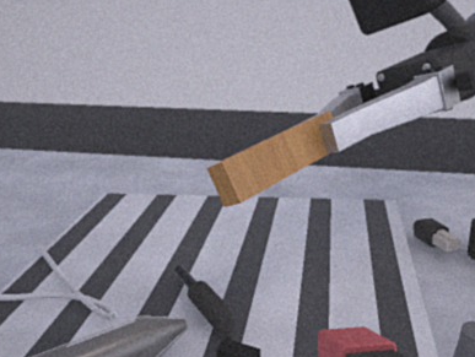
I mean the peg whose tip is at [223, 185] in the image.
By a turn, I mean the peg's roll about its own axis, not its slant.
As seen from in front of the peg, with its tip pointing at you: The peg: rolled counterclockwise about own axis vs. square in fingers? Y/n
yes
